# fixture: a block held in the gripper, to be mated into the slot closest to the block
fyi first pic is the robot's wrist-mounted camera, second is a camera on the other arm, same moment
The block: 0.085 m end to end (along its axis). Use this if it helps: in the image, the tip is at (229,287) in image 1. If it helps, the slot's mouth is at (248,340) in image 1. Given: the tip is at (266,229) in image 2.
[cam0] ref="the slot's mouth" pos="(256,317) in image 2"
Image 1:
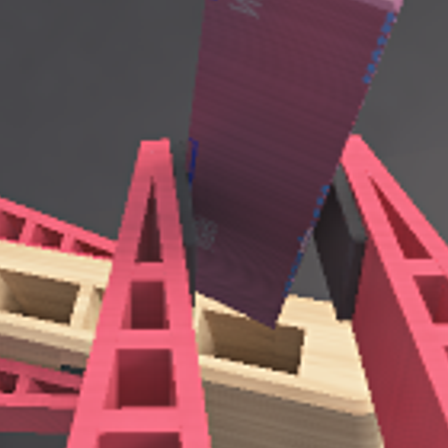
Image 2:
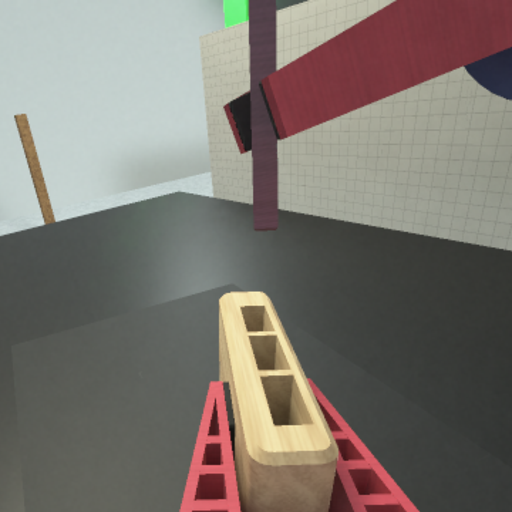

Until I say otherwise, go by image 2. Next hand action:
Tilt the block's back end 4° right and 11° towards the camera, pivoting on its tip. Turn it 11° counterclockwise, as seen from its back end. Shift the block 1.9 mm left. Then push it straight in.
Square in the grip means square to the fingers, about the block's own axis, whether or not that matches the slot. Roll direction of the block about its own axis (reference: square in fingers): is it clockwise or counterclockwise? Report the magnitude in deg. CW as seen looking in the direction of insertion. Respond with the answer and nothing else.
clockwise, 28°
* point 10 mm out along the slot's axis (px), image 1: (243,321)
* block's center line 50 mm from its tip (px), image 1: (267,136)
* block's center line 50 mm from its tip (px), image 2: (263,44)
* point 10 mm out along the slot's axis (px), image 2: (257,290)
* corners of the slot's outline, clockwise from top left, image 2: (239,306), (264,305), (275,331), (247,332)
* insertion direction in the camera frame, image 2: [0.04, 0.88, 0.47]
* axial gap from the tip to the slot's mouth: 30.5 mm
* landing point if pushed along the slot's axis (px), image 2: (262,317)
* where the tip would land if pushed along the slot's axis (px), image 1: (247,351)
